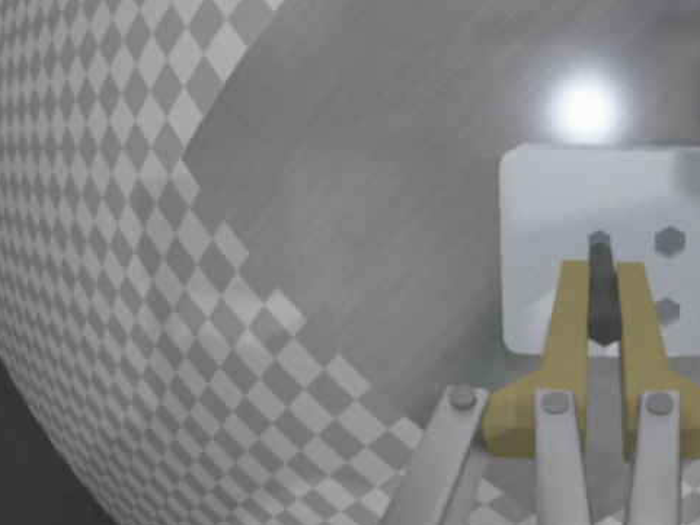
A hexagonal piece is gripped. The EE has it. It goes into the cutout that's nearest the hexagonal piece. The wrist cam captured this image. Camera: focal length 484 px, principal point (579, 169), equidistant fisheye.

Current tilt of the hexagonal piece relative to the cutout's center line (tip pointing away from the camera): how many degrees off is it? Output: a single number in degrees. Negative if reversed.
0
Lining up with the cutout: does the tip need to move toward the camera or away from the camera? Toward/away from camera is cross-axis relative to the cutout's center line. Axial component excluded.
Toward
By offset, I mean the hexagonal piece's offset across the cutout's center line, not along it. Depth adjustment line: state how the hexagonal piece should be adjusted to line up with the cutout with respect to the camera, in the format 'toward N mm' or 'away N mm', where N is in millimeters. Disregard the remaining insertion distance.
toward 1.6 mm
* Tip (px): (600, 253)
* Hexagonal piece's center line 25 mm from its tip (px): (602, 283)
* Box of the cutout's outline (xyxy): [587, 230, 610, 253]
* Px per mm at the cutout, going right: 3.3
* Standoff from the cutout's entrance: 6.8 mm
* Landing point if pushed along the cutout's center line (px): (599, 247)
